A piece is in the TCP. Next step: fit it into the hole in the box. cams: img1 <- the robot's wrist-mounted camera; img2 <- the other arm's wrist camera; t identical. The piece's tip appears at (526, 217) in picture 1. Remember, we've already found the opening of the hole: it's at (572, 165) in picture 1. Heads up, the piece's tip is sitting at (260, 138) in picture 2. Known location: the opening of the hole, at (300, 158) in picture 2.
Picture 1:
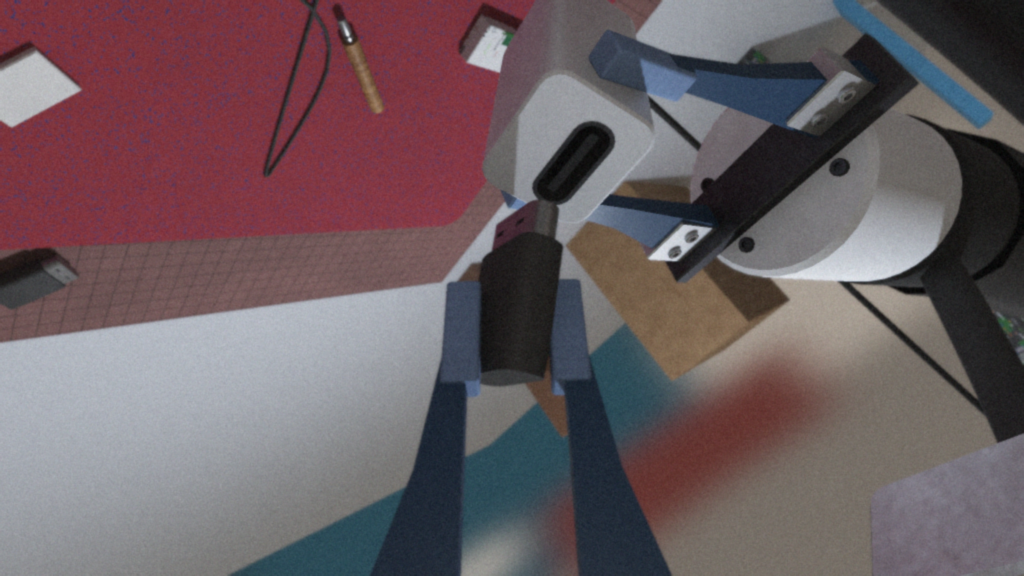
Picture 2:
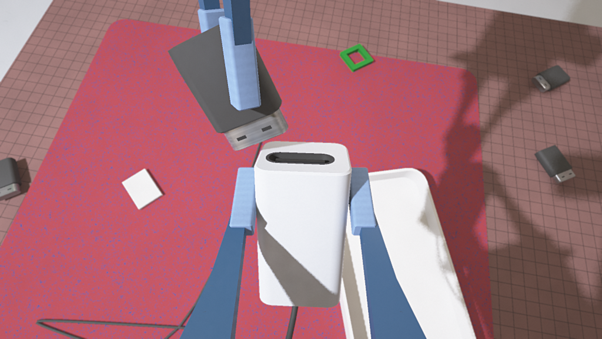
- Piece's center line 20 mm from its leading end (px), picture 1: (512, 303)
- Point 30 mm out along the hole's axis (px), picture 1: (572, 261)
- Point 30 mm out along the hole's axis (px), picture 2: (301, 65)
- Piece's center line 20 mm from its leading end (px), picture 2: (231, 84)
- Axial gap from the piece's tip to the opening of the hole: 5.7 mm
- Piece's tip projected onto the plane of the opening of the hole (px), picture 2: (261, 153)
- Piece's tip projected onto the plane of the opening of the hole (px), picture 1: (527, 202)
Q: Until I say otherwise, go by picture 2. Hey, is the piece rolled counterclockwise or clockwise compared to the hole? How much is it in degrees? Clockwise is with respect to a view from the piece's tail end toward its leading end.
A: 0.6 degrees clockwise
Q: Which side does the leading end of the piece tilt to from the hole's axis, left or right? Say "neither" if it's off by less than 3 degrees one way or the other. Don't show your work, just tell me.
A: Right
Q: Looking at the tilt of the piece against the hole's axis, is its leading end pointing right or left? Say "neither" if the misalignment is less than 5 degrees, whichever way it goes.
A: Right
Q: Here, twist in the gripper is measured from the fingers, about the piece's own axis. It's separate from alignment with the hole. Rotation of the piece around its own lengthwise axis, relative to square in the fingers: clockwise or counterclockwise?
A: Clockwise
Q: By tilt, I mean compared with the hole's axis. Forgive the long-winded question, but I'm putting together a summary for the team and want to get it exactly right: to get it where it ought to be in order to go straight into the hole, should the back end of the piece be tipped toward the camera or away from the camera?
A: Away
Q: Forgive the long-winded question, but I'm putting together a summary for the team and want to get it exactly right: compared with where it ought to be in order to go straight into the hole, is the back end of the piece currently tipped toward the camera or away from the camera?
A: Toward
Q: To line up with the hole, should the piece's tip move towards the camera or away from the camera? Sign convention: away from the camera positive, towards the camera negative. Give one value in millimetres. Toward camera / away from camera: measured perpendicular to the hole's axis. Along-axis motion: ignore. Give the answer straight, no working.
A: -4.1
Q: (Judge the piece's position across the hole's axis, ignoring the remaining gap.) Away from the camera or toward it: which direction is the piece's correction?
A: Toward the camera.
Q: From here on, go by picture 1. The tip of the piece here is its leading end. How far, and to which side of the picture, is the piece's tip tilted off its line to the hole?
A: 5.3° to the right
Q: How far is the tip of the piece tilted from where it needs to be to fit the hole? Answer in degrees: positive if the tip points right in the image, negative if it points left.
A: +5.3°
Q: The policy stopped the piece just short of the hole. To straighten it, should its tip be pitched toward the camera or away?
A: Its tip should be pitched away from the camera.
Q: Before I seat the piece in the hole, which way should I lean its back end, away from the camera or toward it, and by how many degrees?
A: Toward the camera, by 24.9 degrees.
